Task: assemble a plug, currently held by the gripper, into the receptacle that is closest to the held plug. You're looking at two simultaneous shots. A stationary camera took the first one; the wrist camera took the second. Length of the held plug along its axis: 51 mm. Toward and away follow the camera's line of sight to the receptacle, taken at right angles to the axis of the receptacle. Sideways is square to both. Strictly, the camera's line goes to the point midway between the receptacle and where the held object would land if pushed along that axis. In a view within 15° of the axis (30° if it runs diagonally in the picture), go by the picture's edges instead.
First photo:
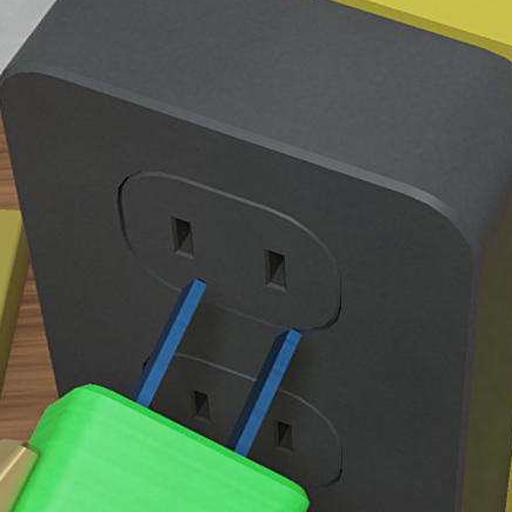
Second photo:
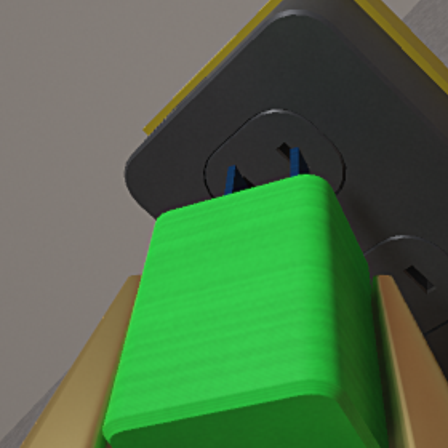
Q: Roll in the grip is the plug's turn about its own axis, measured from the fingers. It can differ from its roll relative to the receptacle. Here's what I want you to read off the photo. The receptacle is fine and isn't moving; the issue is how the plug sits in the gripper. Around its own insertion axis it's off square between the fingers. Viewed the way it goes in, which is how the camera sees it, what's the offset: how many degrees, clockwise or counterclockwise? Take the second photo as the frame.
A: 21 degrees counterclockwise
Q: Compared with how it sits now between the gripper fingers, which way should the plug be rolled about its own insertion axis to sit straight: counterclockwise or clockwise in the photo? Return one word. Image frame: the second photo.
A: clockwise
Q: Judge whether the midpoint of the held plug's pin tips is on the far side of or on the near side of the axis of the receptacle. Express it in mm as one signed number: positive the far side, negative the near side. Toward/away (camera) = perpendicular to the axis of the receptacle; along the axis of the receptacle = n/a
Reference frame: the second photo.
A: -7.7
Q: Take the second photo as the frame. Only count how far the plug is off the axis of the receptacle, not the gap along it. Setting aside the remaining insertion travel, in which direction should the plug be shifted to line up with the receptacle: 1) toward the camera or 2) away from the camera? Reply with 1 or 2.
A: 2
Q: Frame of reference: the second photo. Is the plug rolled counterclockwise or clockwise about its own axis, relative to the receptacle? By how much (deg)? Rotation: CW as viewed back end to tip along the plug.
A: clockwise, 27°
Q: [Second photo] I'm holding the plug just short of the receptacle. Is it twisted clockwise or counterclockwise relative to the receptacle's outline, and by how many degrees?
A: Clockwise, 27 degrees.
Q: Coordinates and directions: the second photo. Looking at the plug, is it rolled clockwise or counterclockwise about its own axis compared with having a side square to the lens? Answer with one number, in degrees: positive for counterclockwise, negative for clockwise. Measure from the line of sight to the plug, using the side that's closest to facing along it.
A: 24
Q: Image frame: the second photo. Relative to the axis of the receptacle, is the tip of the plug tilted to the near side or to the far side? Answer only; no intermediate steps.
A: near side
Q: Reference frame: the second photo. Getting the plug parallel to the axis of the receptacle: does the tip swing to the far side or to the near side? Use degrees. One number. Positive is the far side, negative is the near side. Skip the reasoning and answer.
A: 7
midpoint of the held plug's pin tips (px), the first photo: [243, 308]
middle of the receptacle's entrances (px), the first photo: [228, 254]
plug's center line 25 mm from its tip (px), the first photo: [152, 500]
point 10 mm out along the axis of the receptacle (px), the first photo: [192, 314]
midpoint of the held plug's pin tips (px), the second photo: [269, 167]
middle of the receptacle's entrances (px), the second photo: [272, 175]
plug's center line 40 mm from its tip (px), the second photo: [258, 373]
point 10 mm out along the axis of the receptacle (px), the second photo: [260, 202]
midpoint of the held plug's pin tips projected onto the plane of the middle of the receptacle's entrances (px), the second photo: [280, 143]
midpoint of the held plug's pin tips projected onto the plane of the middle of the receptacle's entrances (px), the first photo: [276, 251]
